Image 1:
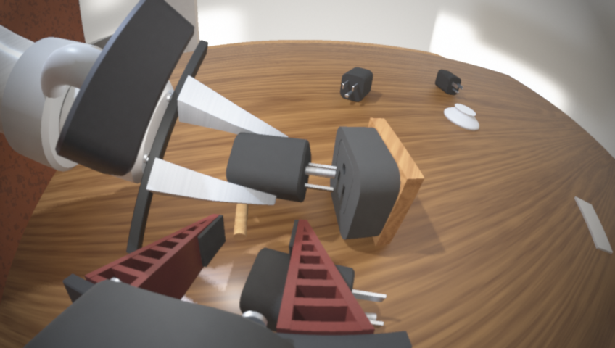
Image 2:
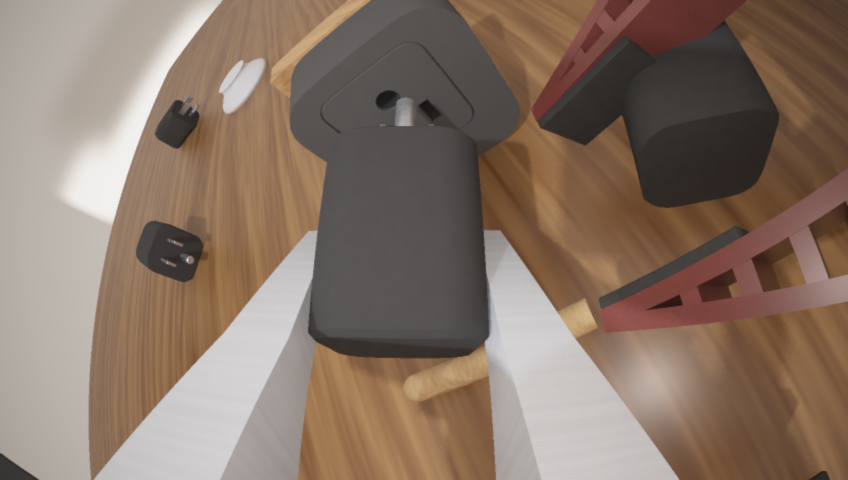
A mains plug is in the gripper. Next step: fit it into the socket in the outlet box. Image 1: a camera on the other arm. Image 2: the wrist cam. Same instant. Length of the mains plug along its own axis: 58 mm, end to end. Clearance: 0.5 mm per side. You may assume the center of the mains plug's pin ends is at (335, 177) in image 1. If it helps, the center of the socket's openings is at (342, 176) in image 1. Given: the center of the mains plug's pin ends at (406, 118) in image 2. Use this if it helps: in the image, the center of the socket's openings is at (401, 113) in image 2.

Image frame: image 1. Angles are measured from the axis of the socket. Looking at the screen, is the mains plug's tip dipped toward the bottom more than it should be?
Yes

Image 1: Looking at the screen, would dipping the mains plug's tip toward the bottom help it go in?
No

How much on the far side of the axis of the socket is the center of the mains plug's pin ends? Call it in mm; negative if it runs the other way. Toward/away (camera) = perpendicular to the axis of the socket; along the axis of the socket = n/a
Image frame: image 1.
-1.7

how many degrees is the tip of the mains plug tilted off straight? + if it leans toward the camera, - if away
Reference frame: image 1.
+13°

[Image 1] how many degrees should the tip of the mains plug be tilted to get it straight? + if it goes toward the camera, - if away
-13°

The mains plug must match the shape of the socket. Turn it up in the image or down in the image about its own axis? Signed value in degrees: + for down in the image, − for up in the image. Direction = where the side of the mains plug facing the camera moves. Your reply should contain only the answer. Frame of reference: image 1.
-33
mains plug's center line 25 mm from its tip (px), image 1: (292, 171)
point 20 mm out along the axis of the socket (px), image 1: (308, 177)
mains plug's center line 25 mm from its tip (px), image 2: (404, 202)
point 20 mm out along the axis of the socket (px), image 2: (417, 163)
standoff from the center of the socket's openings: 4.4 mm
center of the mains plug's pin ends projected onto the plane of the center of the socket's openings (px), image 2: (403, 108)
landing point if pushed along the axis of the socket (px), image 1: (343, 177)

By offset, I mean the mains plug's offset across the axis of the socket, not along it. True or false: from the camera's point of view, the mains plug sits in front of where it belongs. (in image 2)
True

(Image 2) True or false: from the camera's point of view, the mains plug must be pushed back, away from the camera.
True
